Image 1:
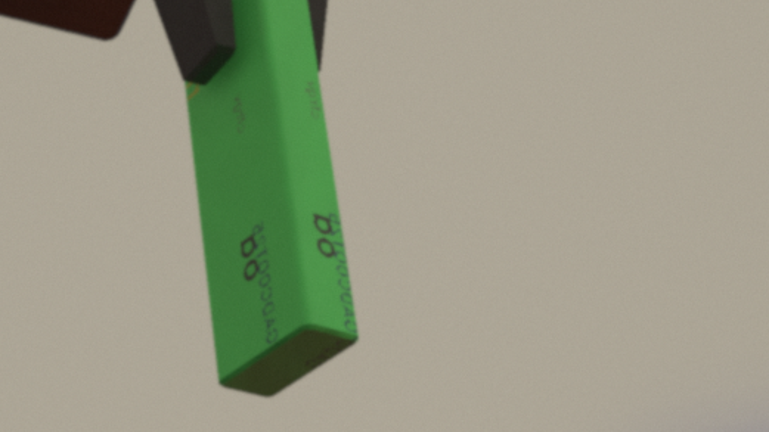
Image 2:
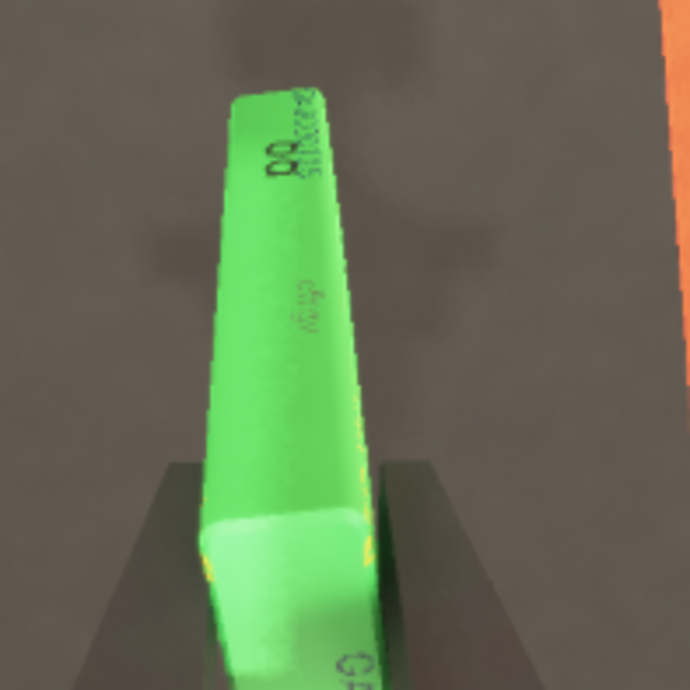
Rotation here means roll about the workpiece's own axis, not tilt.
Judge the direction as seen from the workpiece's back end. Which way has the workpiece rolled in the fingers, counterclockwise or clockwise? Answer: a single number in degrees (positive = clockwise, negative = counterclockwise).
-8
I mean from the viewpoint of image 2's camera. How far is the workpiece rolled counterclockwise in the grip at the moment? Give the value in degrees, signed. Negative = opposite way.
8
